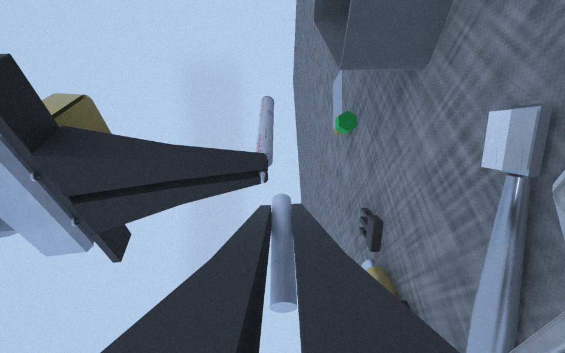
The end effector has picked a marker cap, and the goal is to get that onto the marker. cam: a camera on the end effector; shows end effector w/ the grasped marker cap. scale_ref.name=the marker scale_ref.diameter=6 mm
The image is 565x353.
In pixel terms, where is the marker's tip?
(262, 182)

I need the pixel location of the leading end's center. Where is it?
(281, 200)

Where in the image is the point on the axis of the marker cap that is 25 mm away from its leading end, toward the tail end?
(282, 240)

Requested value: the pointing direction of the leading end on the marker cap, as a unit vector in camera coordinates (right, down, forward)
[-0.02, -0.67, 0.74]

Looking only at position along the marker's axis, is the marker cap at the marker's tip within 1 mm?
No

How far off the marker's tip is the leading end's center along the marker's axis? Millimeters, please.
14.5 mm

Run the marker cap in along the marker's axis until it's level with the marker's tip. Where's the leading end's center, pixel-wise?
(281, 181)

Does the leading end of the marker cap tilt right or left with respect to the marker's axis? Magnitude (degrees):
0°
